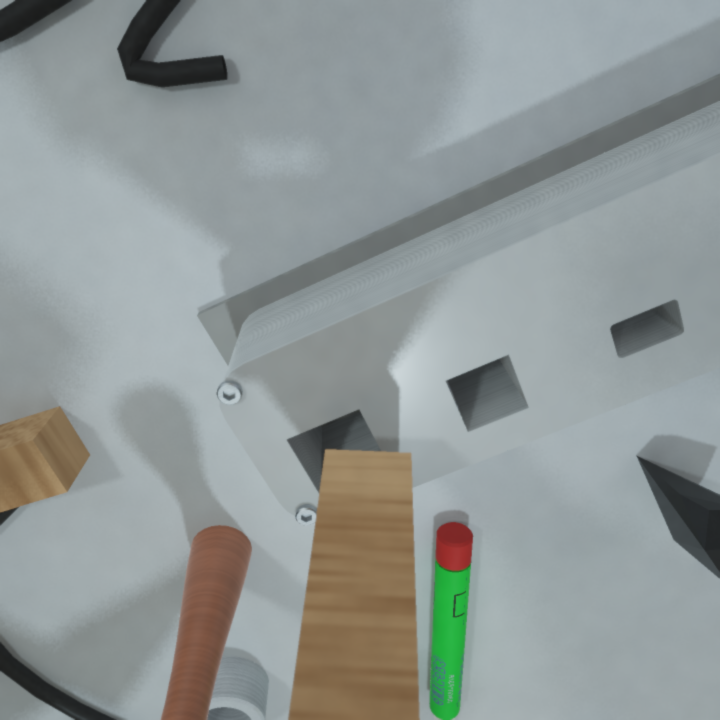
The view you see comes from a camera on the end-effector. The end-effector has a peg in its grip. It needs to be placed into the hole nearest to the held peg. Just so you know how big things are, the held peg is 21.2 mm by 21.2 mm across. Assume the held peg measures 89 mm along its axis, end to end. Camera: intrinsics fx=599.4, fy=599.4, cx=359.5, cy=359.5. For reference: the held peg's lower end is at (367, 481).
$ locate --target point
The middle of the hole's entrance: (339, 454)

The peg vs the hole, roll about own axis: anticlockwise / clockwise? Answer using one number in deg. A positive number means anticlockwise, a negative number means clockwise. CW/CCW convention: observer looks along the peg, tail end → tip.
-25
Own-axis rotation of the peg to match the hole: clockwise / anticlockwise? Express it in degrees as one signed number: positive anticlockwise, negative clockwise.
25
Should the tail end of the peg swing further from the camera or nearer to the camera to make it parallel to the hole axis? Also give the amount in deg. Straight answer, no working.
9° nearer
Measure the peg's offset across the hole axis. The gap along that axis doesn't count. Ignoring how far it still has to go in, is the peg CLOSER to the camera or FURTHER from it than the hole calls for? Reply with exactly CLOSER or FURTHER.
CLOSER
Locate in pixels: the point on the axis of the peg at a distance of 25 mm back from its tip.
(363, 564)
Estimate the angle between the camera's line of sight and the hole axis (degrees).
34
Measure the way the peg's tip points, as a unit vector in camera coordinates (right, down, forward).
[0.05, -0.57, 0.82]
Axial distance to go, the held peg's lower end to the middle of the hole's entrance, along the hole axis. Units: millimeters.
15.1 mm
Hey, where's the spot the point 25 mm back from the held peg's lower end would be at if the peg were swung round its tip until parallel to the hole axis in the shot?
(374, 551)
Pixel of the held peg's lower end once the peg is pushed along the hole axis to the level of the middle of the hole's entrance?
(364, 448)
